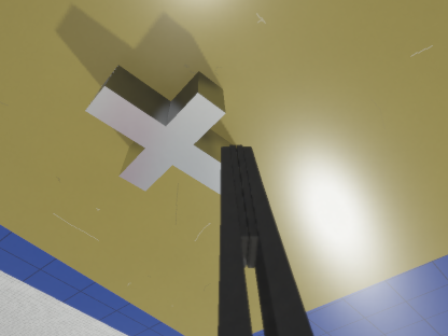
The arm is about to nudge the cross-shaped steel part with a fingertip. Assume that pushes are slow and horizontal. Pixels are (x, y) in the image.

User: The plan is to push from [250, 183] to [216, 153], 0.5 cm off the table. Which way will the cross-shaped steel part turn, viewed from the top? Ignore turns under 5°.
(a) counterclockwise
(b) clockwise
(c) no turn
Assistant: c
